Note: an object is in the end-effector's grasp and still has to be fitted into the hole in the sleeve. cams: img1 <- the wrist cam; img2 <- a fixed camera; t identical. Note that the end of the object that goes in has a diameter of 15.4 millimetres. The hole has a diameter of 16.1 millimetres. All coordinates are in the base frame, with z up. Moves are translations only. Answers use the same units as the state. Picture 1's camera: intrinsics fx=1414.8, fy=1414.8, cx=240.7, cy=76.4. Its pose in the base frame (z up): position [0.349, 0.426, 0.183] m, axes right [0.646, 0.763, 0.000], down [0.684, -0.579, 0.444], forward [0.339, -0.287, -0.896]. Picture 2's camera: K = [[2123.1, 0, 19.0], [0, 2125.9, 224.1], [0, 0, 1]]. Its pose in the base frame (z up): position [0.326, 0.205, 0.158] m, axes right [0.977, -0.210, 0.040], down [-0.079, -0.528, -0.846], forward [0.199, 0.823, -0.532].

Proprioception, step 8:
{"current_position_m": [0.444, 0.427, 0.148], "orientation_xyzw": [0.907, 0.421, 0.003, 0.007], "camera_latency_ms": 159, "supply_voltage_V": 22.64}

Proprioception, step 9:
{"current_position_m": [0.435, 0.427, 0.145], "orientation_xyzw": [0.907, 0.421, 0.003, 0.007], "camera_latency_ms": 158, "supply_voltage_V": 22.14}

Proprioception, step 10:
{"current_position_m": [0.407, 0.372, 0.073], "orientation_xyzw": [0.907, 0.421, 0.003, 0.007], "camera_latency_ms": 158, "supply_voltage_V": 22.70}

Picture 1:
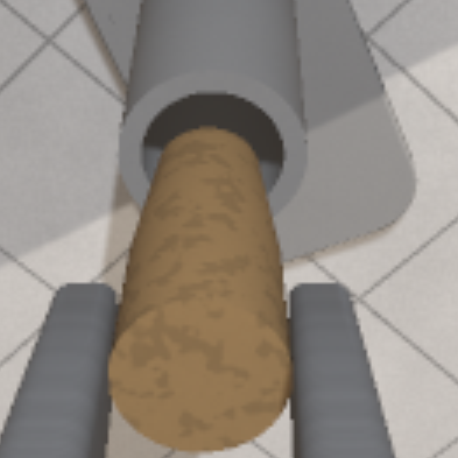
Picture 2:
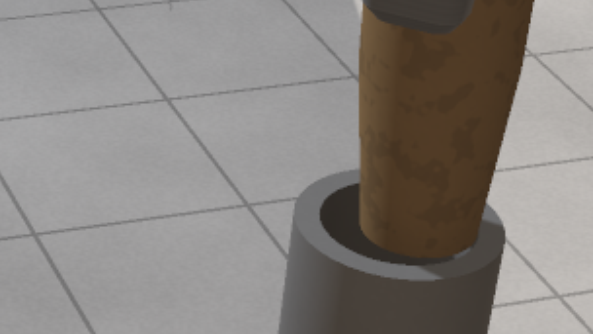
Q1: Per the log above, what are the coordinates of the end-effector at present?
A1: [0.407, 0.372, 0.073]
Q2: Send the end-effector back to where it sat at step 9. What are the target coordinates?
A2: [0.435, 0.427, 0.145]
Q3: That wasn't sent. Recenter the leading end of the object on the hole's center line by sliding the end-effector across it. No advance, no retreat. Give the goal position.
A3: [0.406, 0.374, 0.073]
